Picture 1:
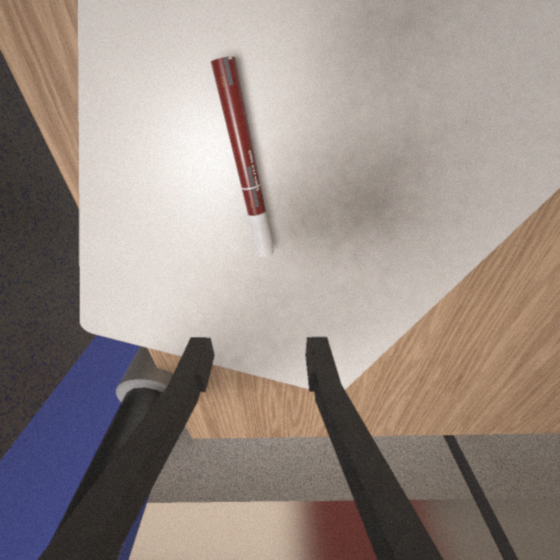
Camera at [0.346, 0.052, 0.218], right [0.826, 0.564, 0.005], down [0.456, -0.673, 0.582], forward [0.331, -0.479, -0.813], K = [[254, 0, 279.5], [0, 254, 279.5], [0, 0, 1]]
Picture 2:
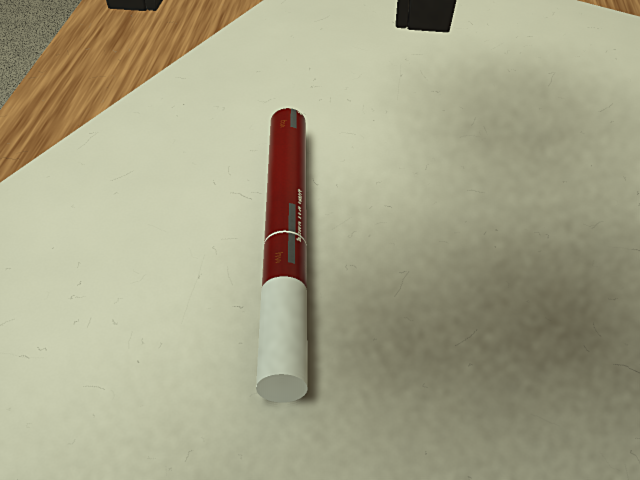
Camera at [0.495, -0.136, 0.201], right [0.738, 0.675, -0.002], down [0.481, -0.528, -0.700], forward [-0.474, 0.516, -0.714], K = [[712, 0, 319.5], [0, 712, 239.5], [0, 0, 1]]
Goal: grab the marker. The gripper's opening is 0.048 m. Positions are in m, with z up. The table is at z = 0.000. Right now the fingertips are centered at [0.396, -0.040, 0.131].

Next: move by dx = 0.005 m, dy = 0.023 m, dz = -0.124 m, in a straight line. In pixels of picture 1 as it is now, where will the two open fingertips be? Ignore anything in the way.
[259, 221] and [313, 221]

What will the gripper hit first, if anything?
The marker
